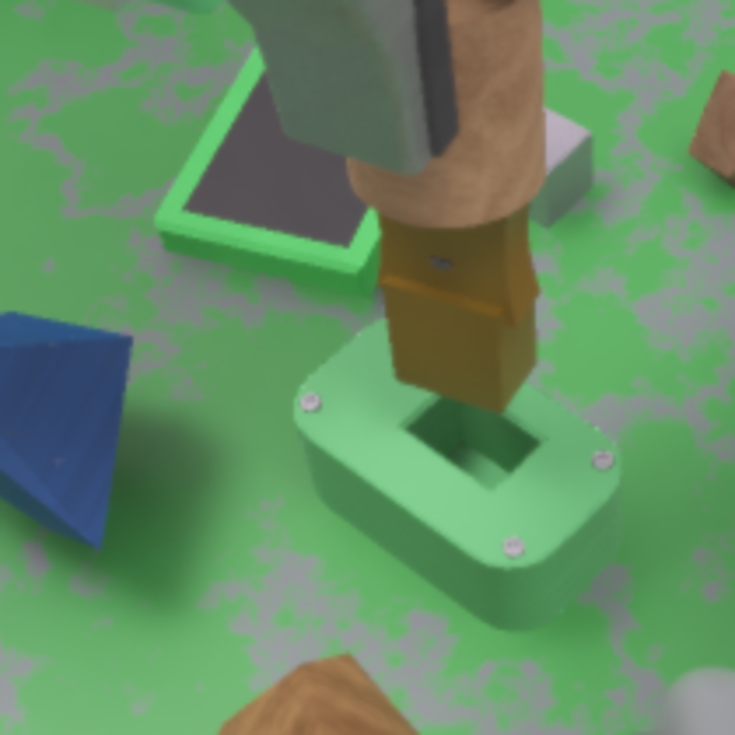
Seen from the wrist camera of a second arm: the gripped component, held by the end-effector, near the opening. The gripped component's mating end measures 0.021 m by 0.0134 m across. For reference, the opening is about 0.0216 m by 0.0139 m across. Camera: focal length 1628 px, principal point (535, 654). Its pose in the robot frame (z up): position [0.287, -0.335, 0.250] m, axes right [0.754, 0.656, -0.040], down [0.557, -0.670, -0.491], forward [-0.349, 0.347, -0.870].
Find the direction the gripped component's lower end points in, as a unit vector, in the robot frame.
[0.09, -0.11, -0.99]
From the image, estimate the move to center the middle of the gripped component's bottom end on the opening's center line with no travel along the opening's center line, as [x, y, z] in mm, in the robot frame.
[-0.2, 0.0, 0.0]
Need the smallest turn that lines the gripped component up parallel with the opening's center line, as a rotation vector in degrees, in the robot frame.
[6, 5, 0]
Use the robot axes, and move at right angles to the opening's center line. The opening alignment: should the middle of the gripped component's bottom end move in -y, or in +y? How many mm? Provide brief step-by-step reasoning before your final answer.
Move right ≈ -0.1 mm, along [0.67, 0.74, 0.00]
Move away from the camera ≈ 0.2 mm, along [-0.74, 0.67, 0.00]
y: -0.1 × 0.74 + 0.2 × 0.67 = 0.1 mm
So: +y, 0.1 mm
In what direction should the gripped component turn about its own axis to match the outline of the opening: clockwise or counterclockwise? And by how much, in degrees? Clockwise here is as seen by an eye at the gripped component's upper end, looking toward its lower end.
Clockwise, 16°
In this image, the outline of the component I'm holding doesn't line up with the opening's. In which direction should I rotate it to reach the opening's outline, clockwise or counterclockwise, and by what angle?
Clockwise, 16°.
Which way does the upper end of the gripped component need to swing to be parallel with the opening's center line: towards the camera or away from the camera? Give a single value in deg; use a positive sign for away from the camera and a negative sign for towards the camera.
-8
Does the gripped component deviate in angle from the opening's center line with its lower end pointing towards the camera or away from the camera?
Towards
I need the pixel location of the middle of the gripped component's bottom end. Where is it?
(466, 374)
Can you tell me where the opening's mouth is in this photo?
(472, 432)
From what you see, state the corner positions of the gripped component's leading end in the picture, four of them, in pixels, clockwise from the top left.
(432, 336), (534, 367), (501, 414), (398, 382)
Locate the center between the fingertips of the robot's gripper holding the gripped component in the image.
(431, 38)
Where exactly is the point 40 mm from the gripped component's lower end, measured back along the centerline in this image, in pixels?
(448, 181)
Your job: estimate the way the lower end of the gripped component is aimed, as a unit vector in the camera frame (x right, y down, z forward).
[0.03, 0.61, 0.79]
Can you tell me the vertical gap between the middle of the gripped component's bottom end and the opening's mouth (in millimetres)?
16.7 mm
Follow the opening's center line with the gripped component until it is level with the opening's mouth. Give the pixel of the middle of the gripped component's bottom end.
(473, 433)
